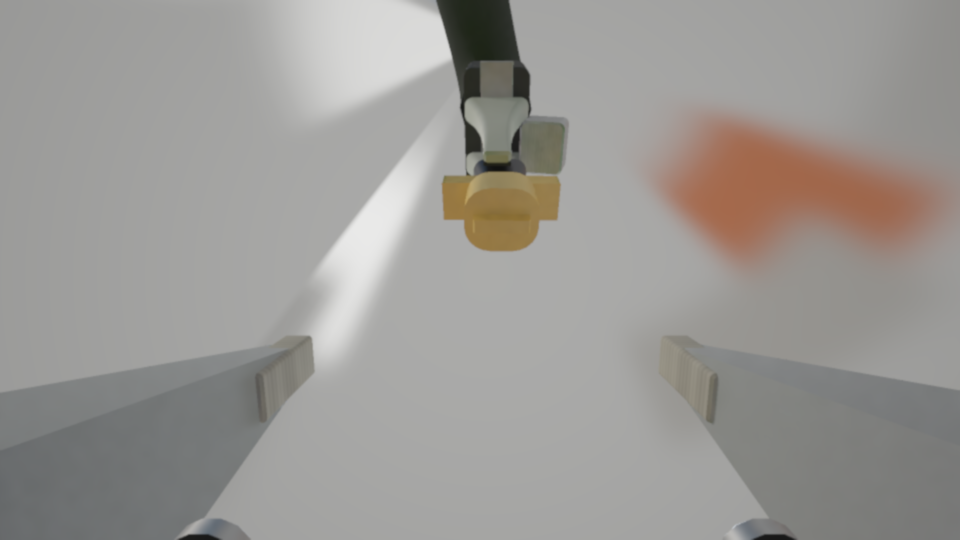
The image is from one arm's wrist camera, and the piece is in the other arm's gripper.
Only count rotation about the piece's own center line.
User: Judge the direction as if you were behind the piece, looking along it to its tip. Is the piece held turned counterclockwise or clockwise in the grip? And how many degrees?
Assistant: 0°

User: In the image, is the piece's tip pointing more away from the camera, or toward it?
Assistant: Toward

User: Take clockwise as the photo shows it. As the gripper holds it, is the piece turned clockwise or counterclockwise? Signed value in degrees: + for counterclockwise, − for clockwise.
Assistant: 0
